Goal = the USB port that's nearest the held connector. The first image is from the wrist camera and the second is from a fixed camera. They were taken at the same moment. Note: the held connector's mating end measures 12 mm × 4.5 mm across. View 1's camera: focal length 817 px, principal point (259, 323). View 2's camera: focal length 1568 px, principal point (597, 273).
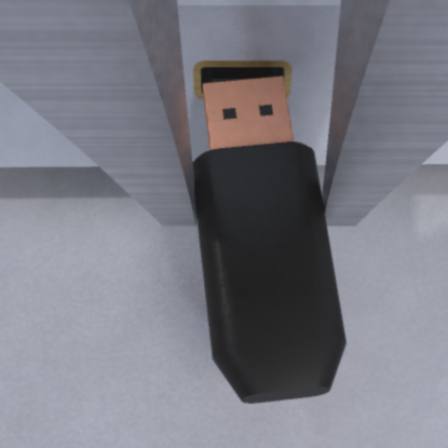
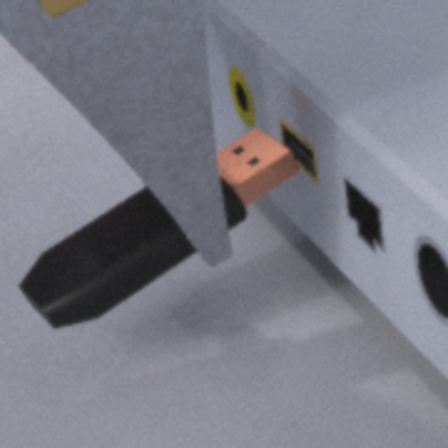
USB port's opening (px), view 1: (242, 80)
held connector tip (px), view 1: (243, 87)
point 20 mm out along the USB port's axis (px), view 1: (245, 175)
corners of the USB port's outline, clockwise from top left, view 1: (200, 66), (284, 66), (283, 94), (201, 94)
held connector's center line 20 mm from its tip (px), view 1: (259, 207)
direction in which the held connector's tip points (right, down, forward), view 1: [-0.12, -0.94, 0.32]
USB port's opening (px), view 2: (298, 150)
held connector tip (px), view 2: (278, 148)
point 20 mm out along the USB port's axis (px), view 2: (188, 184)
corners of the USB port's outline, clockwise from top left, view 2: (281, 122), (313, 152), (316, 179), (284, 148)
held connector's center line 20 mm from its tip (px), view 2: (180, 212)
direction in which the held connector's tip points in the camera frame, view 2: [0.74, -0.56, 0.37]
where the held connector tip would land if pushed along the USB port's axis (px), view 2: (297, 142)
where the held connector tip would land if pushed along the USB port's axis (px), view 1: (242, 72)

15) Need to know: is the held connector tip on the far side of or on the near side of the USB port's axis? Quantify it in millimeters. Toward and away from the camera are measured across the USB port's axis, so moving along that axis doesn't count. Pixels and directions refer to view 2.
0.8 mm to the near side

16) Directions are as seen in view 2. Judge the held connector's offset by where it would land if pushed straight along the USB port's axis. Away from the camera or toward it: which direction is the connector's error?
Toward the camera.

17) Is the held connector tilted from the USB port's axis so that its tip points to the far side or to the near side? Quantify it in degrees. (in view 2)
3 degrees to the near side

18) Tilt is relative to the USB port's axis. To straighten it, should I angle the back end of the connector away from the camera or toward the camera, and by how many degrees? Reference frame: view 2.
Toward the camera, 3 degrees

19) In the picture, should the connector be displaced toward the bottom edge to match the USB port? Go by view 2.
Yes

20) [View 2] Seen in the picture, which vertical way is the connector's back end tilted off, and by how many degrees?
Down, 16°

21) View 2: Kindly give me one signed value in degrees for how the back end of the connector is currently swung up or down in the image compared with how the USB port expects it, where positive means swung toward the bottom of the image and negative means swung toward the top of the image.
+16°
